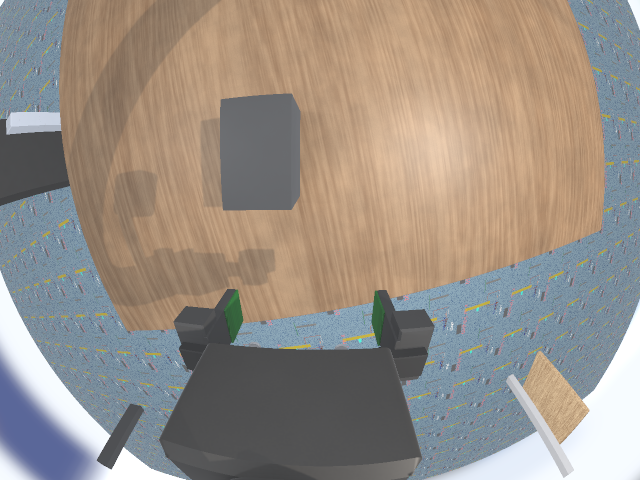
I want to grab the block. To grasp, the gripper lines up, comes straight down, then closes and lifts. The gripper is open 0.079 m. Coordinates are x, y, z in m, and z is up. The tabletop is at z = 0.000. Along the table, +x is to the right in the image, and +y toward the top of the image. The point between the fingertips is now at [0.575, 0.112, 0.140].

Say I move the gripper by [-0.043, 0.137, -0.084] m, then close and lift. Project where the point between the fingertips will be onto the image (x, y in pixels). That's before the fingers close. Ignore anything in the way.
[259, 97]

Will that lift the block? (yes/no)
yes

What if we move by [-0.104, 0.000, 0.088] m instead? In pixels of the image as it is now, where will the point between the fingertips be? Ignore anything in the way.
[72, 385]

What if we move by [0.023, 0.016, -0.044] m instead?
[341, 254]
